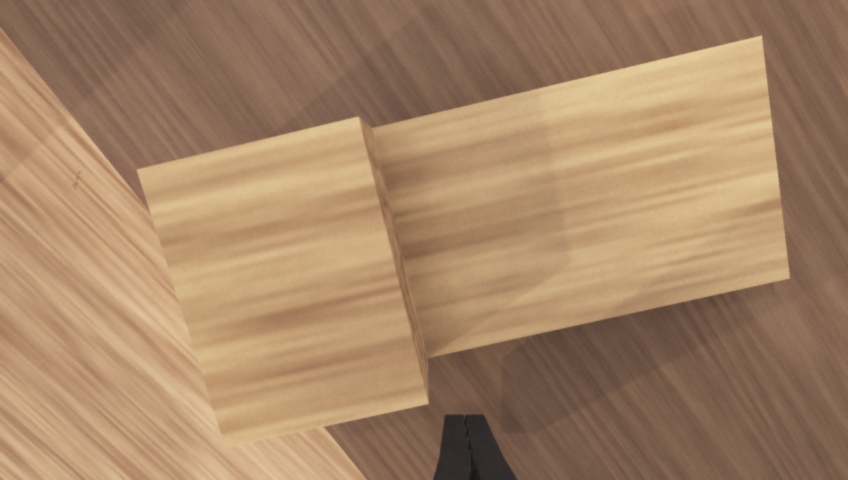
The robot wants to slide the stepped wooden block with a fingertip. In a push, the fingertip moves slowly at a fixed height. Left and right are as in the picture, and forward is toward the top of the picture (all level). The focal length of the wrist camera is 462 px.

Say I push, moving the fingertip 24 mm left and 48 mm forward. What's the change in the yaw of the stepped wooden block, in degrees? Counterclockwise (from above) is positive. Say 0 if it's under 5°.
-27
